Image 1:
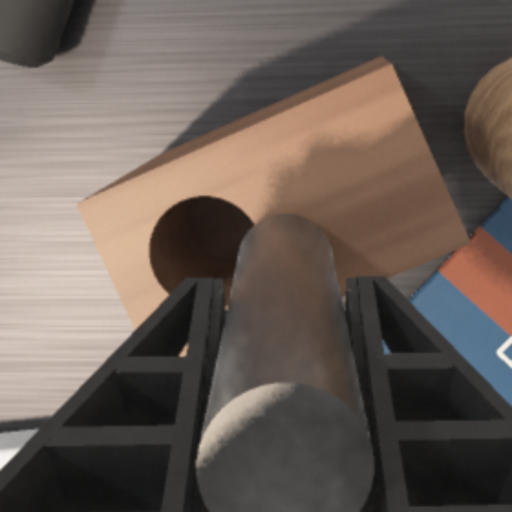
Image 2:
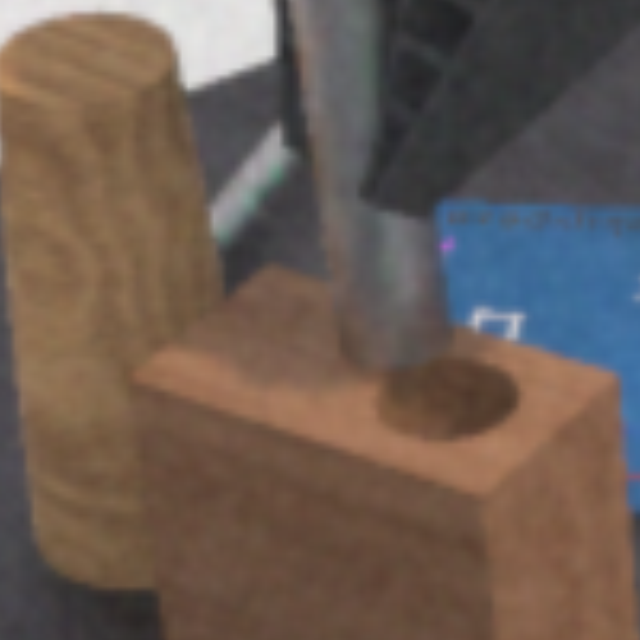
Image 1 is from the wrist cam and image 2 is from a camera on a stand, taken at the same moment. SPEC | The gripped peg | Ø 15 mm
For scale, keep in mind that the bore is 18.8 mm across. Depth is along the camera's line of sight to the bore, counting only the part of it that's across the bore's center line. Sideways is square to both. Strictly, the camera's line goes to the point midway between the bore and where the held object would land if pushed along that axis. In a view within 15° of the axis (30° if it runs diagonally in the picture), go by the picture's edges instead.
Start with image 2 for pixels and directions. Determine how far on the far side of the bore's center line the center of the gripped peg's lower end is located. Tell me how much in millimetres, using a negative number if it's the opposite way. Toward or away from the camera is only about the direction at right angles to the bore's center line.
+11.8
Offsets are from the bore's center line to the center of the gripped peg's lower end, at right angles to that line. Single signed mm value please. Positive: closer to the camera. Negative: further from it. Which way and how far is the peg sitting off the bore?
-11.8
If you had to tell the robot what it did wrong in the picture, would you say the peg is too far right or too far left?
I'd say it's too far left.
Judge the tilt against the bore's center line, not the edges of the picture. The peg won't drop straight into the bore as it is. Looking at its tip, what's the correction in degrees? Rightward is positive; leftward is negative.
-2°
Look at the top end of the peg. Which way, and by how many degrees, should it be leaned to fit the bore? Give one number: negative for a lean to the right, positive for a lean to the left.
-2°
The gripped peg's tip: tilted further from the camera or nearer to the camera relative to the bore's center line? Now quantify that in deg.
6° nearer
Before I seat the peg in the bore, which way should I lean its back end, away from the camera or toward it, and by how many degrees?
Toward the camera, by 6 degrees.
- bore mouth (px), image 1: (205, 252)
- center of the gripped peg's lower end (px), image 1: (285, 259)
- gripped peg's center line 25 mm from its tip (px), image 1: (285, 325)
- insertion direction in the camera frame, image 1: [0.06, -0.07, 1.00]
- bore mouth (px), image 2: (447, 399)
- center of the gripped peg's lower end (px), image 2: (396, 342)
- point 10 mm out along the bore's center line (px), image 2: (441, 334)
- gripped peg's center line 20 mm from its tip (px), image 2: (378, 204)
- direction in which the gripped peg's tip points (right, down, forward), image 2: [0.08, 0.85, 0.53]
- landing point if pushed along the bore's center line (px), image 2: (398, 353)
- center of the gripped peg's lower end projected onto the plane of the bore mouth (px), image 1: (286, 256)
